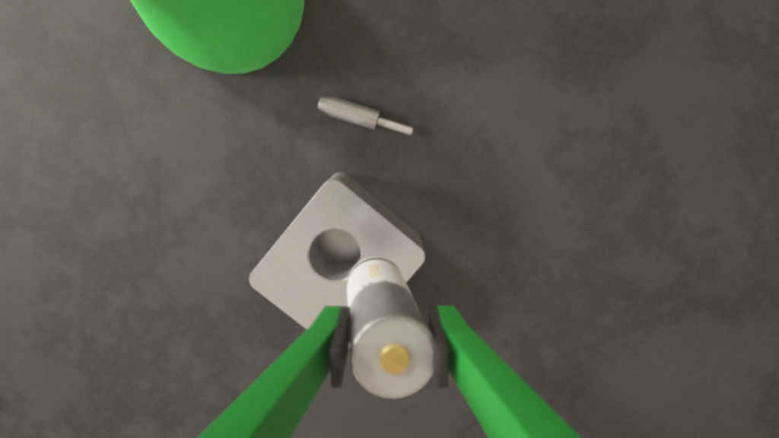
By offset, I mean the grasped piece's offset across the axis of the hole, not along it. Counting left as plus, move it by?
19.3 mm
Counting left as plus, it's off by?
-19.3 mm
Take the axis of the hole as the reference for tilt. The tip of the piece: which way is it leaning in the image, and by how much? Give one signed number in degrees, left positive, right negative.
5°
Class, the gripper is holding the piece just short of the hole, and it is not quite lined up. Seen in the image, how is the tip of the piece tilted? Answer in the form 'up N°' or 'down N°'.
down 3°
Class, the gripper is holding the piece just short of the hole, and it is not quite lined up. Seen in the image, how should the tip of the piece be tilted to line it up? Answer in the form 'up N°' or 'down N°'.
up 3°
